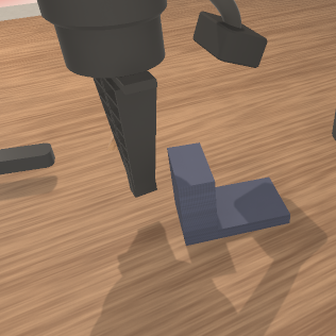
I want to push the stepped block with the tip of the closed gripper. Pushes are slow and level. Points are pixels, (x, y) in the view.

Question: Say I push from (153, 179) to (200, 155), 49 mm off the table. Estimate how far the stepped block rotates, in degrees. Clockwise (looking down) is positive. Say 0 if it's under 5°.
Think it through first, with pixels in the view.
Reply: In the view, it goes mostly right.
The center of mass is at (208, 197). Projected to the push's height, it's at (207, 173).
The push's line passes above the center of mass.
Pushing right, above the center of mass, turns it clockwise.
Answer: 35
